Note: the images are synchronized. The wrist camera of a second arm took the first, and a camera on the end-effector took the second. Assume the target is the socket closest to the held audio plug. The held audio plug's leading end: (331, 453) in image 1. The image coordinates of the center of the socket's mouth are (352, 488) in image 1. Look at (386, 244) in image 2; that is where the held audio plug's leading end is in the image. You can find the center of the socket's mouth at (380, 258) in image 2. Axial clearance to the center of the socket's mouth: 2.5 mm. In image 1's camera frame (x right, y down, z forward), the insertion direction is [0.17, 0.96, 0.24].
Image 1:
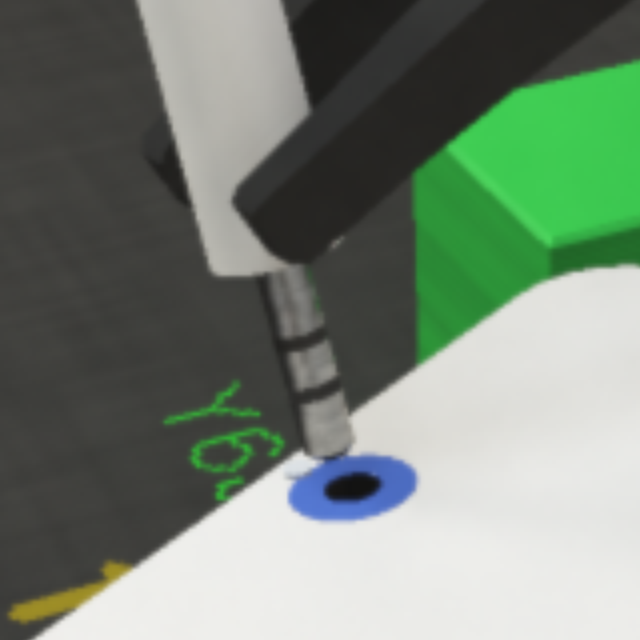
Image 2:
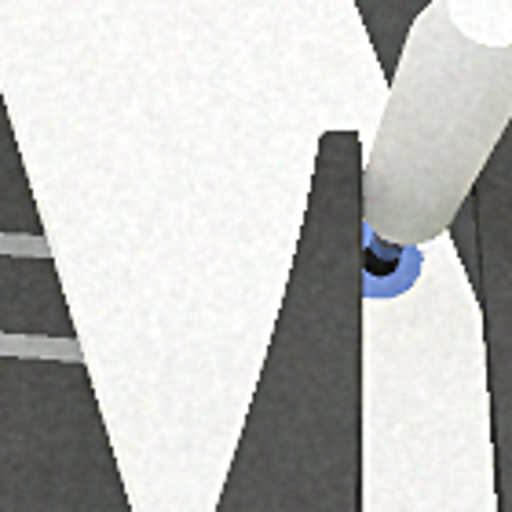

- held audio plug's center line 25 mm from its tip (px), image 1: (233, 89)
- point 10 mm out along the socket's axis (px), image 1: (328, 349)
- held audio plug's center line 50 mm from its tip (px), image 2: (490, 9)
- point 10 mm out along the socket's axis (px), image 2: (376, 229)
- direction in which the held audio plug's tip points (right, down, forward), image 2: [-0.16, 0.32, 0.94]
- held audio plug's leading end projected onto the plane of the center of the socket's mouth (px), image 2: (387, 251)
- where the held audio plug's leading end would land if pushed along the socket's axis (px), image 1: (337, 488)
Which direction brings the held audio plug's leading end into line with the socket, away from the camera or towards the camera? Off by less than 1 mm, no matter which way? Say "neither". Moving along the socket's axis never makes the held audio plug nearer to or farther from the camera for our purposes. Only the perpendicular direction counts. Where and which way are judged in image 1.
neither
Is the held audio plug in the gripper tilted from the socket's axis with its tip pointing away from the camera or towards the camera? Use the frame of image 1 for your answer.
towards
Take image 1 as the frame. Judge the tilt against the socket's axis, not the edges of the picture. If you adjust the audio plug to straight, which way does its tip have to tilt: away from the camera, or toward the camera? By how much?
Away from the camera, 8 degrees
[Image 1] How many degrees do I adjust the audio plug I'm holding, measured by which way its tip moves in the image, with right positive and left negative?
-5°
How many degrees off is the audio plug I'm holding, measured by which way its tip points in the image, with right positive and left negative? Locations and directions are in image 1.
5°
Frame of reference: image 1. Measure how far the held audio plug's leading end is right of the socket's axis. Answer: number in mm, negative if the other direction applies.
-1.0
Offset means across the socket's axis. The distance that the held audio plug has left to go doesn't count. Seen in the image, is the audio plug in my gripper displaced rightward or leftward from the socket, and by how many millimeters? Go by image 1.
Leftward, 1.0 mm
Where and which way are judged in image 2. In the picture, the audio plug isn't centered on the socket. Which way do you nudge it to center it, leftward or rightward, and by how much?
Leftward, 0.8 mm
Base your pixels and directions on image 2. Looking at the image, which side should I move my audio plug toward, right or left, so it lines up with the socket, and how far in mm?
Left, 0.8 mm
